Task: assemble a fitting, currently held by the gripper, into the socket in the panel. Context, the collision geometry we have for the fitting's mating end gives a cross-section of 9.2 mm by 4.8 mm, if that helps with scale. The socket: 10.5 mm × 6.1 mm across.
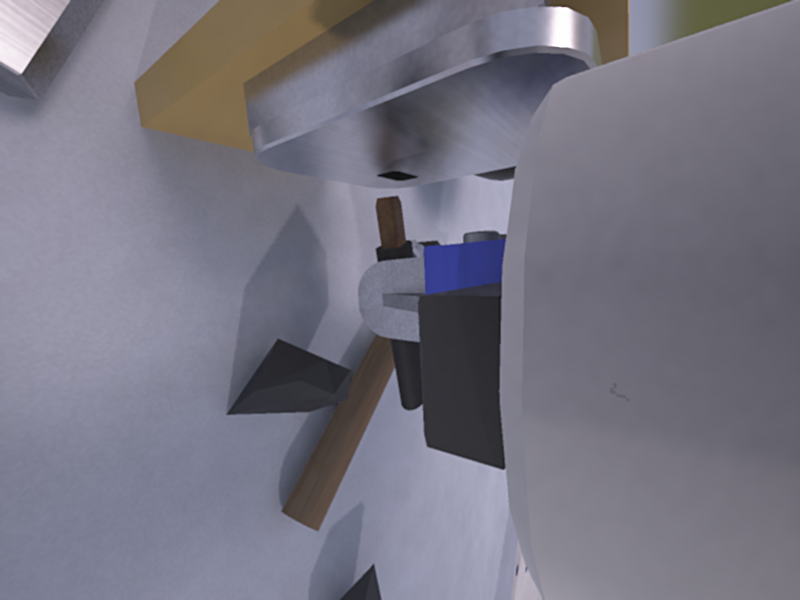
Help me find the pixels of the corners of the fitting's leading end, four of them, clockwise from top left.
(375, 198), (391, 196), (398, 195), (384, 197)

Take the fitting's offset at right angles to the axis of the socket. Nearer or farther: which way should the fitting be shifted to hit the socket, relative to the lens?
Nearer

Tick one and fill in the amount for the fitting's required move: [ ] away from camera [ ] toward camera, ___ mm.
Toward camera, 6.5 mm

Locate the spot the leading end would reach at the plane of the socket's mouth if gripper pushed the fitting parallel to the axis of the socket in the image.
(386, 183)

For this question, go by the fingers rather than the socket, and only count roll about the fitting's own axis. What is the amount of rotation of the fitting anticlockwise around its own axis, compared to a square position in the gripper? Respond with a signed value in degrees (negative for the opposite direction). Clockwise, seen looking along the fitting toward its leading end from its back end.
-20

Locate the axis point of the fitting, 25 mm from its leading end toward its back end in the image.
(400, 291)

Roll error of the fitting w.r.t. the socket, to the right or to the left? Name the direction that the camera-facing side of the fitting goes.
right

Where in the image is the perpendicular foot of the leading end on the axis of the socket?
(399, 191)

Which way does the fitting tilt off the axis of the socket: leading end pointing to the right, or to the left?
left

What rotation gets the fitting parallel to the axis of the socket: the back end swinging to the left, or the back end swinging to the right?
left

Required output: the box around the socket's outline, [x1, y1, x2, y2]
[373, 170, 421, 181]

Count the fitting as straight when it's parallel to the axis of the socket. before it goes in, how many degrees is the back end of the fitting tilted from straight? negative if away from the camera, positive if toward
-9°

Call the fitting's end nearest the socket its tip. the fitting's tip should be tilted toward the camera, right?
no

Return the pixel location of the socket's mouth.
(398, 176)

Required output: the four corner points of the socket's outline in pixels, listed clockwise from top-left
(373, 175), (395, 170), (421, 177), (400, 181)

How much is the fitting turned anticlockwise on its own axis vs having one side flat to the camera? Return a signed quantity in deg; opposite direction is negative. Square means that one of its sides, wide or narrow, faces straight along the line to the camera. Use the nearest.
16

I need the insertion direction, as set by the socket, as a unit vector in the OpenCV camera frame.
[-0.07, -0.99, -0.13]
